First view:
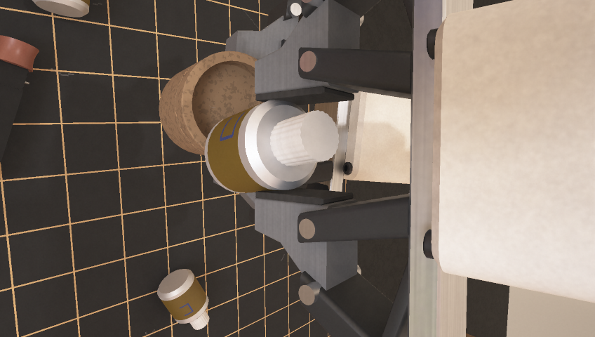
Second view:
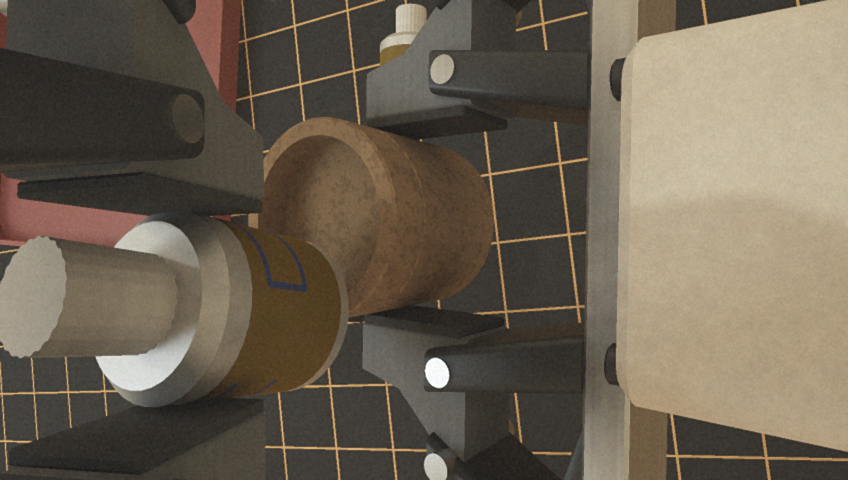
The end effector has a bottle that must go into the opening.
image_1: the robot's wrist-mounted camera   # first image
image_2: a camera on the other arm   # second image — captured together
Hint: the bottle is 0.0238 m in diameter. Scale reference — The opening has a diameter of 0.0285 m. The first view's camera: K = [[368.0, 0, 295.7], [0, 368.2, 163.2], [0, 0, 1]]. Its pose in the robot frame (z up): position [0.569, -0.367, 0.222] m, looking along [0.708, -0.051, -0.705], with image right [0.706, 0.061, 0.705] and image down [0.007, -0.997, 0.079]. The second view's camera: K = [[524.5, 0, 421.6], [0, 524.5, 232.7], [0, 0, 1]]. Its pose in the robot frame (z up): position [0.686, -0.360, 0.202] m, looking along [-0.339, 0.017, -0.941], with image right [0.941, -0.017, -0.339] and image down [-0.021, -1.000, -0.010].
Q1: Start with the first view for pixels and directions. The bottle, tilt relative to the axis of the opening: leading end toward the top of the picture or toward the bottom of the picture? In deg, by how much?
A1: down, 9°
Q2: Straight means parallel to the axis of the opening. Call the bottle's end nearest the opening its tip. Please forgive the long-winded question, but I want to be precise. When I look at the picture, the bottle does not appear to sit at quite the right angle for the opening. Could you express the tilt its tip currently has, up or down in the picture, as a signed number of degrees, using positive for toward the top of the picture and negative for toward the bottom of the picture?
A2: -9°
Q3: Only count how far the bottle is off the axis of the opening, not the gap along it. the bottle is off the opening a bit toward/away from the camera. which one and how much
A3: toward, 1.5 mm
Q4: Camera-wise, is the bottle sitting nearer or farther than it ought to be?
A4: nearer
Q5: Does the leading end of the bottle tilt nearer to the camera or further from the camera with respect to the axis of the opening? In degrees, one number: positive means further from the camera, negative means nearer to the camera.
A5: -7
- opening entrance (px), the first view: (236,106)
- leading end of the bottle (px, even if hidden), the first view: (237,155)
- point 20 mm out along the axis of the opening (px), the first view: (264,102)
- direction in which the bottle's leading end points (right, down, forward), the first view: [-0.61, 0.10, 0.79]
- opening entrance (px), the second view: (313,219)
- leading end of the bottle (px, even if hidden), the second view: (295,314)
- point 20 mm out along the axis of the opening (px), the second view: (207,215)
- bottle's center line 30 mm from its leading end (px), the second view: (119,301)
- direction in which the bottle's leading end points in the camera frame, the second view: [0.45, 0.18, 0.87]
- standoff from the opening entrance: 4.0 mm
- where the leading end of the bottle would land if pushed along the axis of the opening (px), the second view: (313,311)
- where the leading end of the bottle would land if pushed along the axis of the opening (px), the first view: (232,154)
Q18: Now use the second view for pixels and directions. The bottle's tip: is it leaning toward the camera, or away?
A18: away
